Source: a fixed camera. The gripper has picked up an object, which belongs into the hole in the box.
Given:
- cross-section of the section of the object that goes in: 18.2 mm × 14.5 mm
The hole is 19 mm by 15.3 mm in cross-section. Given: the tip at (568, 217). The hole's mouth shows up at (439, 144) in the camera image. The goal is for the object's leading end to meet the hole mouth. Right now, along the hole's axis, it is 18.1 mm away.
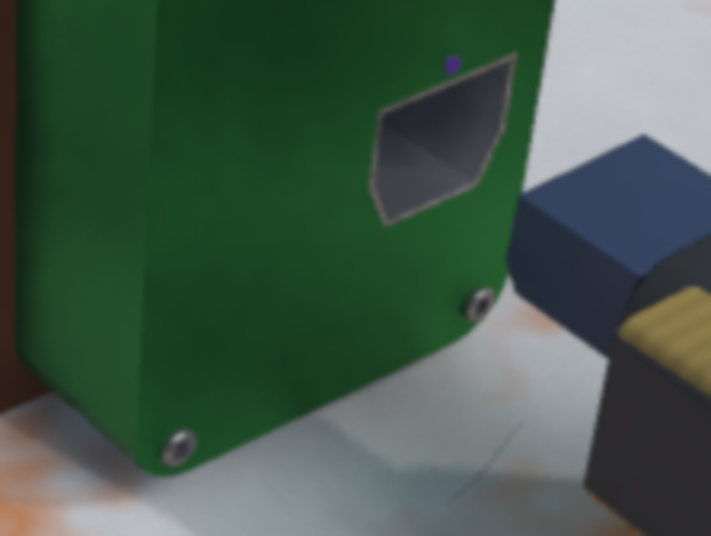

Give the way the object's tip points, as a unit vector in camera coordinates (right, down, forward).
[-0.53, -0.53, 0.66]
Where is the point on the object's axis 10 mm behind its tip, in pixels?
(641, 266)
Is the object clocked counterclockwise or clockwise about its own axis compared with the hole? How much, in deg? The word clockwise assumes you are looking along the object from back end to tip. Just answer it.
counterclockwise, 1°
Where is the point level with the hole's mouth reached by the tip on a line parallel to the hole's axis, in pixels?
(444, 140)
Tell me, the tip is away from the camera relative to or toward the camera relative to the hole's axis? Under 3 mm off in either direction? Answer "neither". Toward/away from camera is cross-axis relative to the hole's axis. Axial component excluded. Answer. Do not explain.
neither
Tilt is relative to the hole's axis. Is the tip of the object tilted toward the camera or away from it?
toward
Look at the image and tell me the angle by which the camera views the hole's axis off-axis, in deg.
56°
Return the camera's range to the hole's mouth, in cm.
26.4 cm
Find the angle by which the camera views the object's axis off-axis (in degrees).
62°
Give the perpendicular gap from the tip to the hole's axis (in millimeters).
0.8 mm
